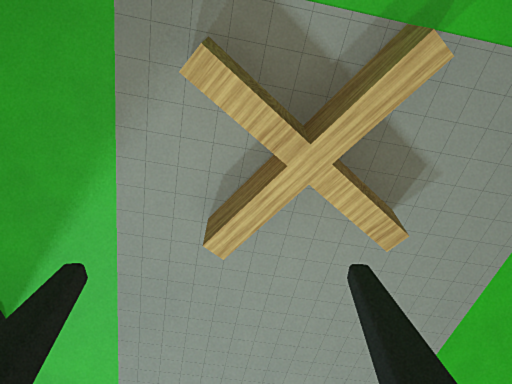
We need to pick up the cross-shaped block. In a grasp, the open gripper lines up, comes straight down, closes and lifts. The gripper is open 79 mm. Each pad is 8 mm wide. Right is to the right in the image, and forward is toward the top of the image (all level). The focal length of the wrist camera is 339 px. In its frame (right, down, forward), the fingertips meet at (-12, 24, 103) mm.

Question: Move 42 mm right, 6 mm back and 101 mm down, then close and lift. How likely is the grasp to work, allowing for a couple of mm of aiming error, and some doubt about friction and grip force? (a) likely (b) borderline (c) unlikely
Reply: a

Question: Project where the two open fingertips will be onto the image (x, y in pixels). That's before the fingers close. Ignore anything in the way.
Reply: (238, 154) and (376, 155)
